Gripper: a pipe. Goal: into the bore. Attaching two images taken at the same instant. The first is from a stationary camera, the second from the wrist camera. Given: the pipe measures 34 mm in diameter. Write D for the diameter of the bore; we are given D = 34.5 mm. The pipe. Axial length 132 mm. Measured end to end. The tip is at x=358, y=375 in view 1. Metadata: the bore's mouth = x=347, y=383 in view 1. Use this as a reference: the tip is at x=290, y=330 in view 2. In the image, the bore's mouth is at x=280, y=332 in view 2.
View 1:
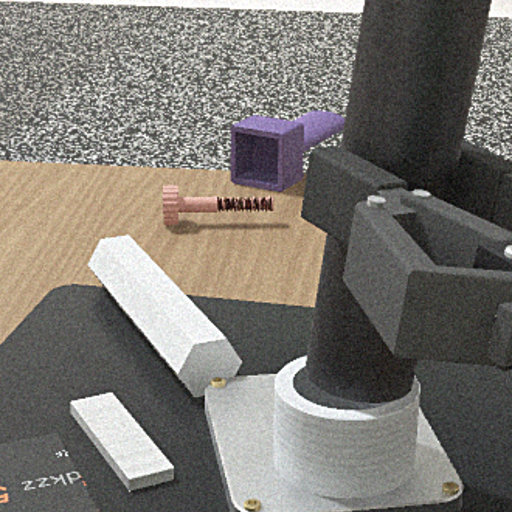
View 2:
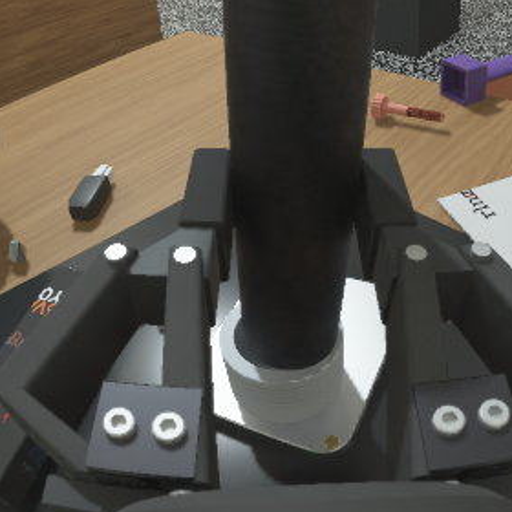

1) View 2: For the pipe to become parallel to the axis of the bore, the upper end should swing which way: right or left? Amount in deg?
Left, 5 degrees
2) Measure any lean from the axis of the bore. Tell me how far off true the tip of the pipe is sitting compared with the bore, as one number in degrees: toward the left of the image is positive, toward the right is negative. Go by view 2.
5°
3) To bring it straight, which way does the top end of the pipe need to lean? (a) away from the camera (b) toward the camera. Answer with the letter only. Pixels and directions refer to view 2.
a
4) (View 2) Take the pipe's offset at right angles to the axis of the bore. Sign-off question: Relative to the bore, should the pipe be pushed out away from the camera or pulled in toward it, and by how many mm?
Out away from the camera, 1.4 mm
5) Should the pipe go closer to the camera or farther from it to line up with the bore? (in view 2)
Farther
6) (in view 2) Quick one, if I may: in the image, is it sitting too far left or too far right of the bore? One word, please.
right
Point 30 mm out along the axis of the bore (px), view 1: x=351, y=295
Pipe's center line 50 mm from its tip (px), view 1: x=385, y=227
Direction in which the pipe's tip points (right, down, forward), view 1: [-0.13, 0.89, 0.44]
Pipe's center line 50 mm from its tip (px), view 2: x=293, y=230
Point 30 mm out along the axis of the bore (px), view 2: x=273, y=274
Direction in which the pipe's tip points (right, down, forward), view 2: [0.00, 0.85, 0.53]
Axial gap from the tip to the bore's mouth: 2.2 mm
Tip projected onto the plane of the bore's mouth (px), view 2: x=290, y=334
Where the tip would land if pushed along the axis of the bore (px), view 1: x=358, y=381
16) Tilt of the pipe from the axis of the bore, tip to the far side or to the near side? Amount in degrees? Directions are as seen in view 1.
0 degrees
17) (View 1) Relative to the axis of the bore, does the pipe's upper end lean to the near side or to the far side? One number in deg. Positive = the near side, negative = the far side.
0
